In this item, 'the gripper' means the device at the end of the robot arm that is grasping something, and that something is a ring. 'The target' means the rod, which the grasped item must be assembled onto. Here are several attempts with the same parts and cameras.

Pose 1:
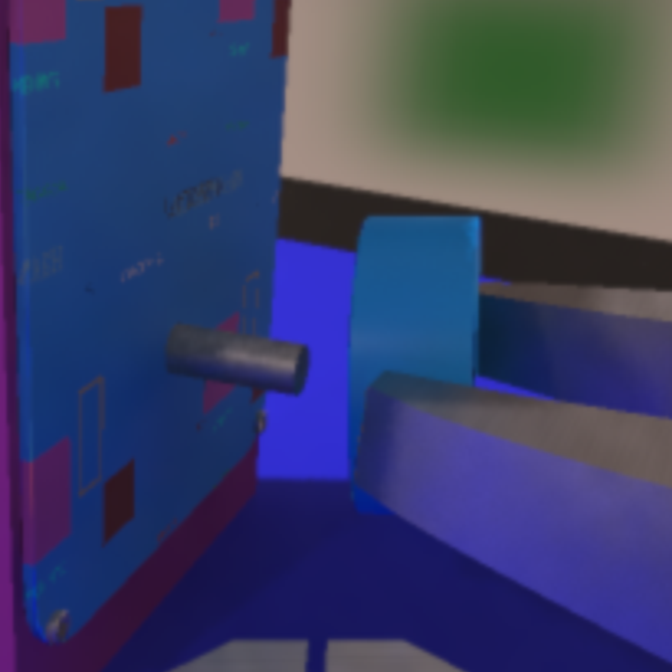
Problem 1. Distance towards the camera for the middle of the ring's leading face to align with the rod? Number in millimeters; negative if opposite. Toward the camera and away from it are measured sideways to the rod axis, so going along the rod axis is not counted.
-1
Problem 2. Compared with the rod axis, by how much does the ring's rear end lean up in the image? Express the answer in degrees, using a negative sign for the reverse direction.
8
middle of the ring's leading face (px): (365, 366)

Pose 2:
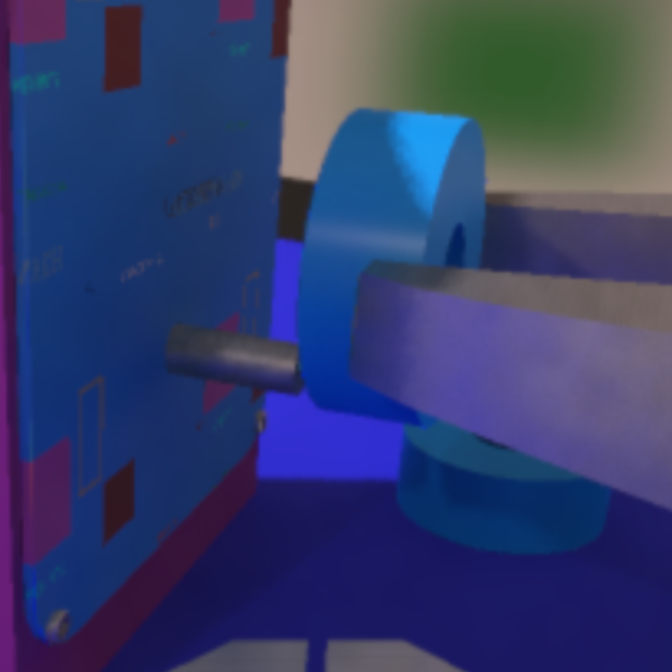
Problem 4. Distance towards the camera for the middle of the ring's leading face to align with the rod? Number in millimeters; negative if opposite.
-3
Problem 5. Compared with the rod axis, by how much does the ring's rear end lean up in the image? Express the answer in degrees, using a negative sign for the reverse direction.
1
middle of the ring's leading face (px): (345, 262)

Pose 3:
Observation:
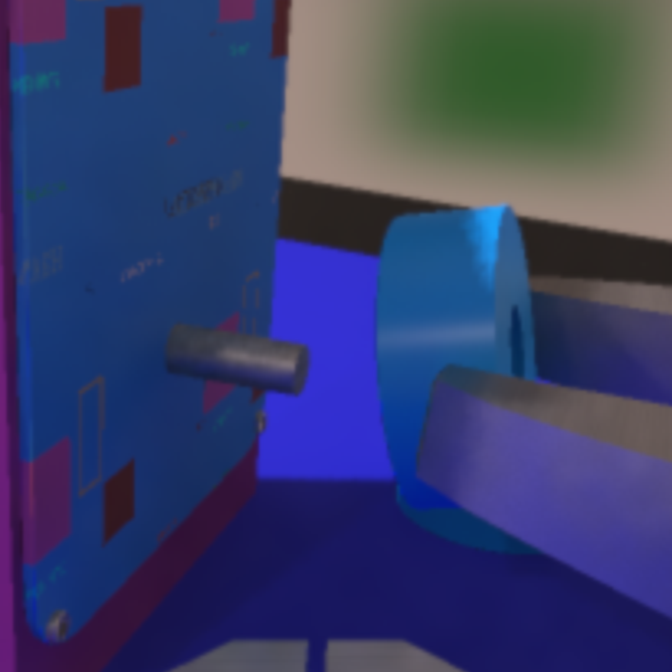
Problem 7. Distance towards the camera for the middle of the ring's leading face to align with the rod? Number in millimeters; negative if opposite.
3
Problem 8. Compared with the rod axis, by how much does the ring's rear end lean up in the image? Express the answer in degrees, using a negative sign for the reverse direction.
13
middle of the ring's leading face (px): (410, 363)

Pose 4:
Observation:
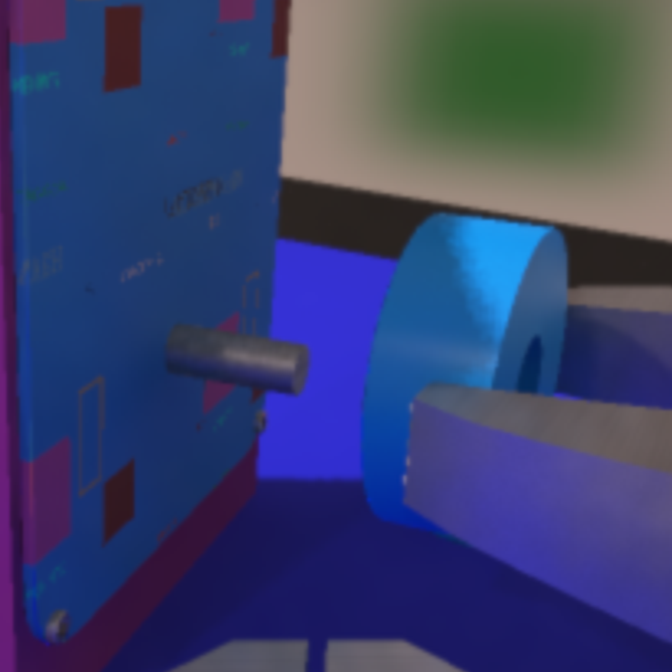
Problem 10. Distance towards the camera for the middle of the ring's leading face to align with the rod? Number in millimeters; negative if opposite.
-8
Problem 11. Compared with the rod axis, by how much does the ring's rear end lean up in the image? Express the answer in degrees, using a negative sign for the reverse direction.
-1
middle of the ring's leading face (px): (416, 369)
